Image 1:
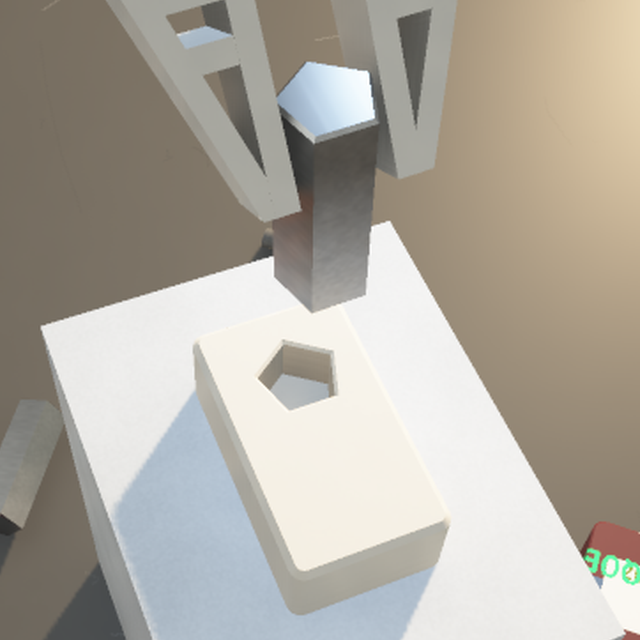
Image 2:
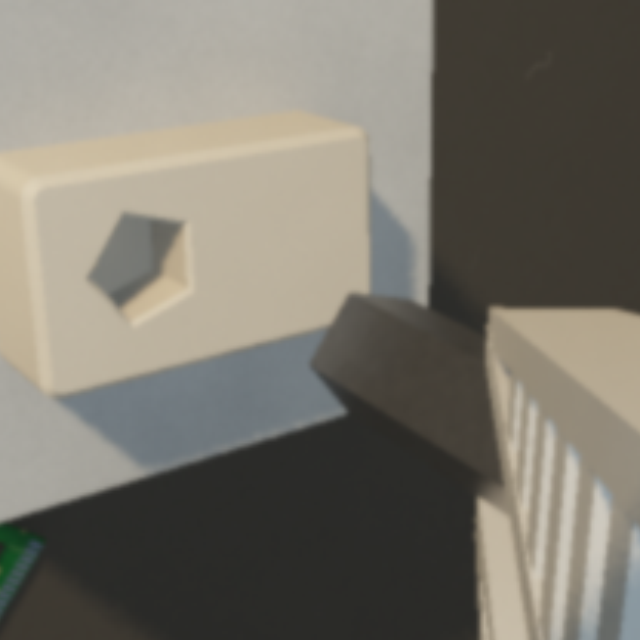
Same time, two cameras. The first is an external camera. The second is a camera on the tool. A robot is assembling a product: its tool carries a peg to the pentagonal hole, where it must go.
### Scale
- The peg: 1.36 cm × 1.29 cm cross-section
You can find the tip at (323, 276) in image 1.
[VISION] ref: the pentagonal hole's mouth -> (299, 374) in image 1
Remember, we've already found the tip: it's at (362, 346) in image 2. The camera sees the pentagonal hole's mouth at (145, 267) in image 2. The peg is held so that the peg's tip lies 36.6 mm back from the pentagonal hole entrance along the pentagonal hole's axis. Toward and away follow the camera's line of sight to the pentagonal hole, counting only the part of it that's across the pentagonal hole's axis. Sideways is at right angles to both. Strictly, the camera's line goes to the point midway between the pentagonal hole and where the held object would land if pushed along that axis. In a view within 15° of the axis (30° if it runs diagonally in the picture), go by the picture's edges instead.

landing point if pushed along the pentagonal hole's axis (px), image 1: (312, 406)
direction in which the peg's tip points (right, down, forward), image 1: [0.01, 0.53, 0.85]
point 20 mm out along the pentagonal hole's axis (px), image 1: (303, 307)
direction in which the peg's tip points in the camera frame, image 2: [-0.58, -0.31, 0.76]
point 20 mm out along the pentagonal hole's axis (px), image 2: (226, 312)
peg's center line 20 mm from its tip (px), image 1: (325, 186)
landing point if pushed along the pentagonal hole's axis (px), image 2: (193, 259)
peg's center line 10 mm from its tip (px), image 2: (423, 381)
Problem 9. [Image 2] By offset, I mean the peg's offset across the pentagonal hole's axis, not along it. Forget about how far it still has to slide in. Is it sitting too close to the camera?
No
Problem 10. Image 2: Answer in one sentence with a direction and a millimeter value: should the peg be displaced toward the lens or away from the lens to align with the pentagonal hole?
It should be displaced 6 mm toward the lens.
